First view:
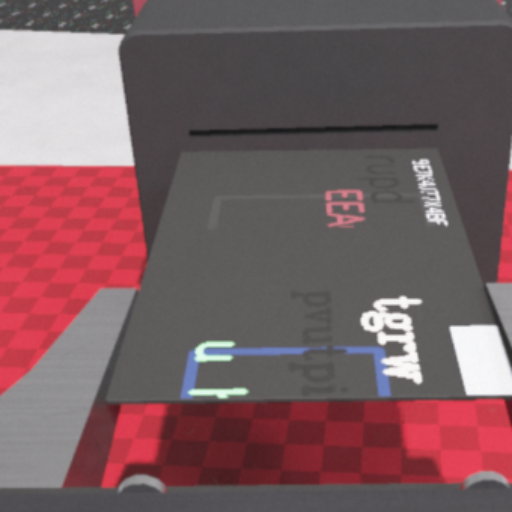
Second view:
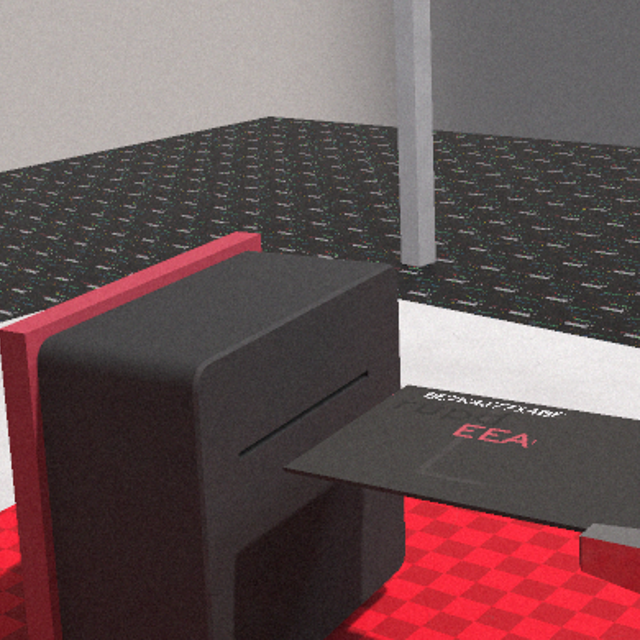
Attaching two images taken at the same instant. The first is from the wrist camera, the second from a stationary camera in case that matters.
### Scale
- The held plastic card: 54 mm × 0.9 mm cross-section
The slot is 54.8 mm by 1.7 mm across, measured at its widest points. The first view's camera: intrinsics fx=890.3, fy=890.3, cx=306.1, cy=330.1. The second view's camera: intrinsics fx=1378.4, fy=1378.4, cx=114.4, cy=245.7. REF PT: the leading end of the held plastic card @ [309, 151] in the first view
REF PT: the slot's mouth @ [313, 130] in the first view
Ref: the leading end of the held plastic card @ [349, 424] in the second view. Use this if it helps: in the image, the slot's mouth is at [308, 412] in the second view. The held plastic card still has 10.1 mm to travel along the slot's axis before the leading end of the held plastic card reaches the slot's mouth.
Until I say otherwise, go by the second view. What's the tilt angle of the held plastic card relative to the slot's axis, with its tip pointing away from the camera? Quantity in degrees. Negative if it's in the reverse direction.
0
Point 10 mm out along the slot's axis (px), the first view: [313, 147]
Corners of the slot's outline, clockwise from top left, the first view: [191, 130], [435, 123], [434, 131], [192, 137]
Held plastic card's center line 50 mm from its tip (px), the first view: [310, 266]
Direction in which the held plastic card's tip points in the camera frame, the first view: [0.00, -0.55, 0.84]
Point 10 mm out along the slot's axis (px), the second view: [350, 419]
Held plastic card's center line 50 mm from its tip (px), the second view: [592, 467]
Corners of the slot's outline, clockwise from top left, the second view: [240, 451], [366, 370], [367, 377], [241, 460]
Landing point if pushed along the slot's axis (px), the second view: [306, 417]
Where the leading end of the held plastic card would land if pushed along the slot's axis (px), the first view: [309, 134]
